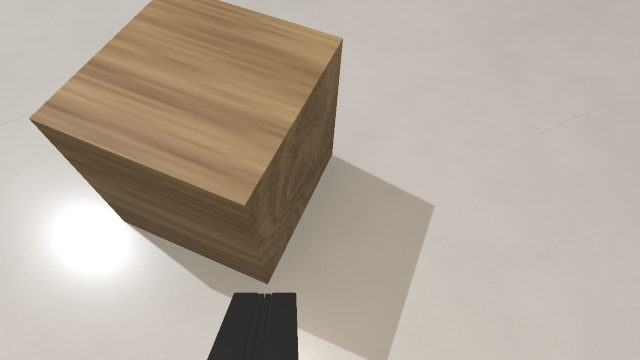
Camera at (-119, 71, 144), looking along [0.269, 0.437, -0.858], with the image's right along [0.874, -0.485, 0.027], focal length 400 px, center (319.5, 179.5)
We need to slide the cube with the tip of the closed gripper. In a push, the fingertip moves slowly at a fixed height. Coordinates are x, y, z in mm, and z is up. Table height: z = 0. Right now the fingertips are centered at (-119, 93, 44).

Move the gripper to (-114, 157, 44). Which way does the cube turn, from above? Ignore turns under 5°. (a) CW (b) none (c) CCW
b

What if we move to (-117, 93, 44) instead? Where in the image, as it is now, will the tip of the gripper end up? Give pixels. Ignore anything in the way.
(272, 322)

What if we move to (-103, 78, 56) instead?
(360, 339)

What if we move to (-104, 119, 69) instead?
(265, 163)

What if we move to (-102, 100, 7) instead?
(311, 302)

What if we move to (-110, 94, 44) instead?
(294, 302)

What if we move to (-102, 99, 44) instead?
(315, 268)
